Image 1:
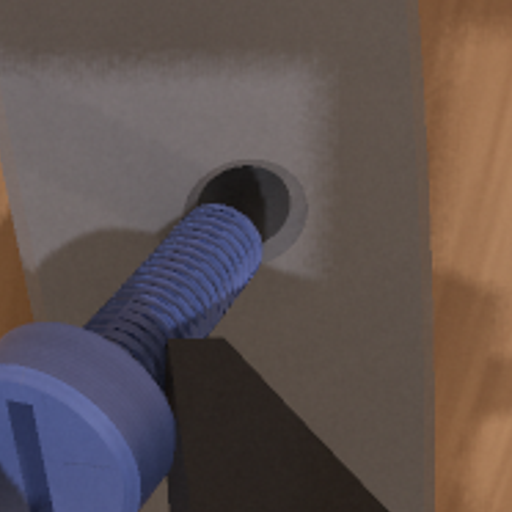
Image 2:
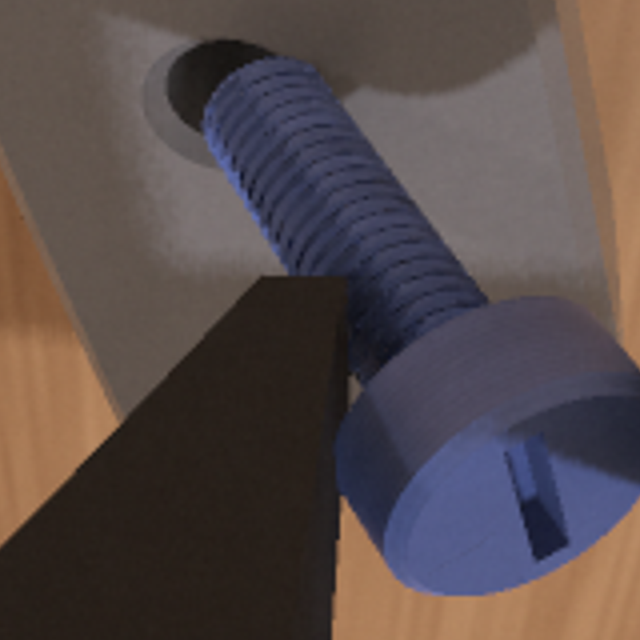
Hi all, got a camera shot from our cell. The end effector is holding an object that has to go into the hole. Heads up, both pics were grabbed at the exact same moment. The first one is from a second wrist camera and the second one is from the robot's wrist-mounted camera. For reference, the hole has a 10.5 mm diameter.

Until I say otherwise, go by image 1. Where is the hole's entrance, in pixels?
(245, 214)
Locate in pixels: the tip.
(222, 242)
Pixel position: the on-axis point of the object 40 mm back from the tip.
(34, 461)
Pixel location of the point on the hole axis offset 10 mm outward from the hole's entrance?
(258, 263)
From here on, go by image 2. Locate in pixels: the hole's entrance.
(231, 106)
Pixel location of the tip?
(262, 108)
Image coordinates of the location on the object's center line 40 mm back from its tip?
(534, 495)
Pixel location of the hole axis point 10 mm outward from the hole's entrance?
(215, 199)
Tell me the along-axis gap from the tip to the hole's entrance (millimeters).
2.3 mm
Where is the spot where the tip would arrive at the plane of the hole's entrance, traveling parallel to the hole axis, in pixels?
(265, 87)
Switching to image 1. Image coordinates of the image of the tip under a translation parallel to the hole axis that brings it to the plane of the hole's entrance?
(219, 231)
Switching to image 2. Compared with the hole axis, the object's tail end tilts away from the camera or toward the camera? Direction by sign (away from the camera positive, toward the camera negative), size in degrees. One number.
-7
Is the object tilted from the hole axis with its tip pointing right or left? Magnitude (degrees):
left, 28°
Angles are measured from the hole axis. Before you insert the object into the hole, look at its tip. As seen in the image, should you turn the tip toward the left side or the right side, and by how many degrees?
The right side, 28 degrees
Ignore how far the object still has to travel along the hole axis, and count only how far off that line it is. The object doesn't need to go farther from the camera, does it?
Yes, it does.
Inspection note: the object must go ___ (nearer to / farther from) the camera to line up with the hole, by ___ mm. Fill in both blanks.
Farther from, 2.5 mm
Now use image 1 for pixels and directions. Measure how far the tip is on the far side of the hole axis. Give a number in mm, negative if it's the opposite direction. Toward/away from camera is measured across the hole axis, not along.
1.3
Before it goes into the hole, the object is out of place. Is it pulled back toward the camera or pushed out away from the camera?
Pushed out
